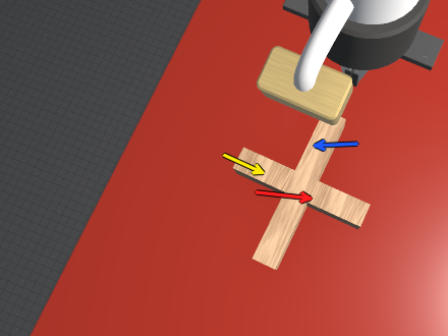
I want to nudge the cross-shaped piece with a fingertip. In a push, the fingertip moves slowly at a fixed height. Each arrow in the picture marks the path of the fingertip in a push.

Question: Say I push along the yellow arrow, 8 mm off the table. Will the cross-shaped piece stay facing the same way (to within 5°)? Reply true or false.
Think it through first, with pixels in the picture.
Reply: The push goes from (224, 155) to (262, 172).
In the picture, it goes mostly right.
The center of mass is at (301, 188).
The push's line passes through the center of mass.
Pushing right, through the center of mass, slides it with almost no turn.
Answer: true
